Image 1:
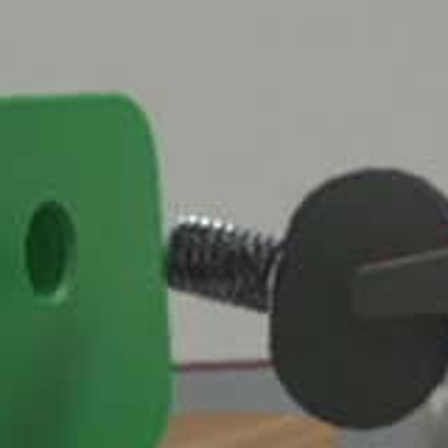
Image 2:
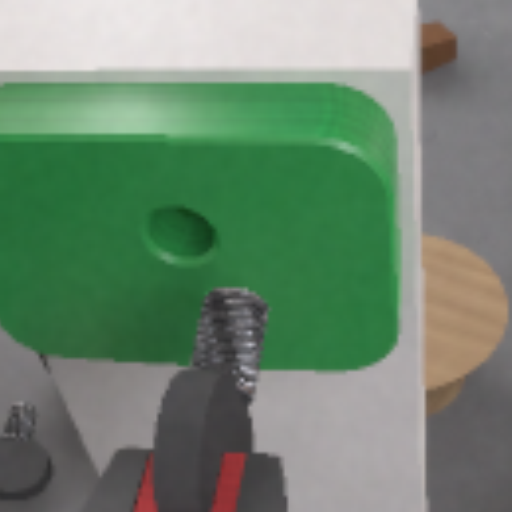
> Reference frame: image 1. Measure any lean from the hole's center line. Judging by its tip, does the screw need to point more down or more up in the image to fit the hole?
down

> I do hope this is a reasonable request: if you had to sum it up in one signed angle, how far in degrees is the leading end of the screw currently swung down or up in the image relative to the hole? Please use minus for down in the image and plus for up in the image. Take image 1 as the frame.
+14°

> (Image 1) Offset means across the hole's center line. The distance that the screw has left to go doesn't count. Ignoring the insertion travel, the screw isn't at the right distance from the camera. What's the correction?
Bring it closer to the camera.
